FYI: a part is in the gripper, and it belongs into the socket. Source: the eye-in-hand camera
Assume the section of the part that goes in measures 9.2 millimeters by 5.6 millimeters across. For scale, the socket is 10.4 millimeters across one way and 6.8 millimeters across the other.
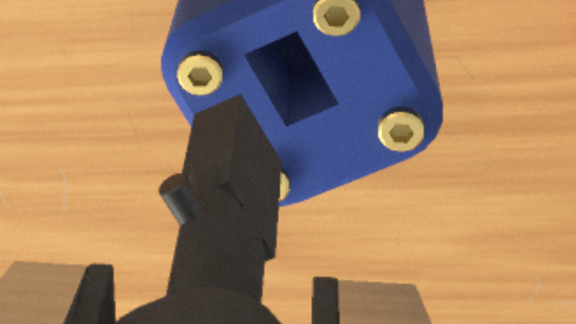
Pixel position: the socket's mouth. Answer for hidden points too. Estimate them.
[291, 79]
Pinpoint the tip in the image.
[238, 135]
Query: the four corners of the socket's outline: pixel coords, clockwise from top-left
[243, 54], [297, 30], [339, 104], [286, 126]
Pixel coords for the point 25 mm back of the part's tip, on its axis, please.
[216, 295]
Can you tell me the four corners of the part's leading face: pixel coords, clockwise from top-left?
[196, 112], [240, 93], [280, 158], [236, 176]
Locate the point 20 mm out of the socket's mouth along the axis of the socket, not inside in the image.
[285, 181]
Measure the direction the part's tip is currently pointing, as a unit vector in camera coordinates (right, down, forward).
[0.10, -0.36, 0.93]
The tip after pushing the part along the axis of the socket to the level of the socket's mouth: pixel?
[245, 84]
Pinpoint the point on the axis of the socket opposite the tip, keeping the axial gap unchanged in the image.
[288, 130]
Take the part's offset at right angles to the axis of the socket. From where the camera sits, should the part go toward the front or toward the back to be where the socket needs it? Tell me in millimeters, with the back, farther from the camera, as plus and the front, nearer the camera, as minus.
-1.3 mm
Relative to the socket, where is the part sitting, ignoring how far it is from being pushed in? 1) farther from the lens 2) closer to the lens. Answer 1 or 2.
1
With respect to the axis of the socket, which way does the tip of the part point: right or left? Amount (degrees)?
0.0 degrees
